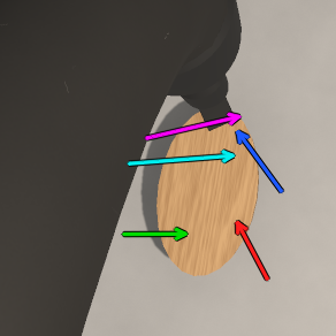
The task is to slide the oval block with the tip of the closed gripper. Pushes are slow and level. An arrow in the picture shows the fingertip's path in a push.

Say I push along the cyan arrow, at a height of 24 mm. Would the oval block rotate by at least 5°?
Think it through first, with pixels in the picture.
The push goes from (129, 163) to (232, 155).
In the picture, it goes mostly right.
The center of mass is at (209, 191).
The push's line passes above the center of mass.
Pushing right, above the center of mass, turns it clockwise.
Answer: Yes
